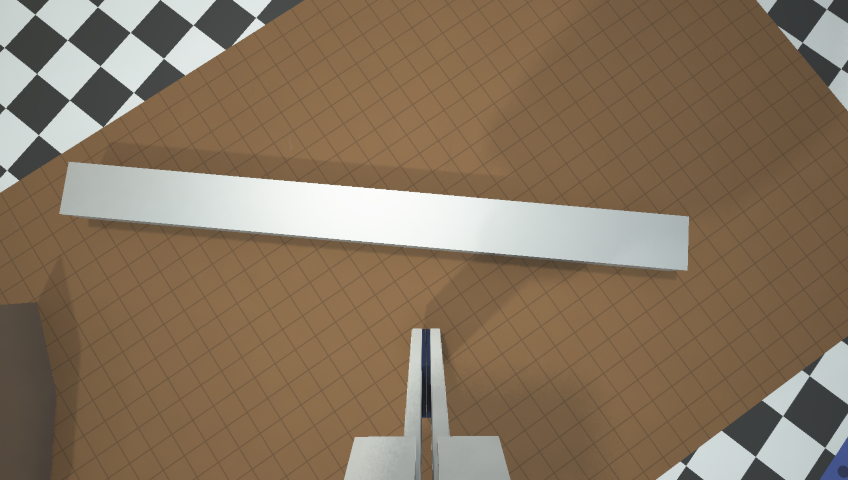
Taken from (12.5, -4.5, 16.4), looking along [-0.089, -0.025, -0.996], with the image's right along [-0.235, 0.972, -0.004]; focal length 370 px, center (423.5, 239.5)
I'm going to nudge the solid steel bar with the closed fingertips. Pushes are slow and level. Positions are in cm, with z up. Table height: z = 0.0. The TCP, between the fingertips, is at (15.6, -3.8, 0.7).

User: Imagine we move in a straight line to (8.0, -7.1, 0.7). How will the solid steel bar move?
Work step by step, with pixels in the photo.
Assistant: The push goes from (426, 351) to (392, 158).
In the photo, it goes mostly up.
The center of mass is at (375, 217).
The push's line passes right of the center of mass.
Pushing up, right of the center of mass, turns it counterclockwise.
Answer: It slides, and turns counterclockwise by about 20° (seen from above).

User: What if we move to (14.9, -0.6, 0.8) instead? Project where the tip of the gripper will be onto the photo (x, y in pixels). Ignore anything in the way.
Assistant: (504, 353)
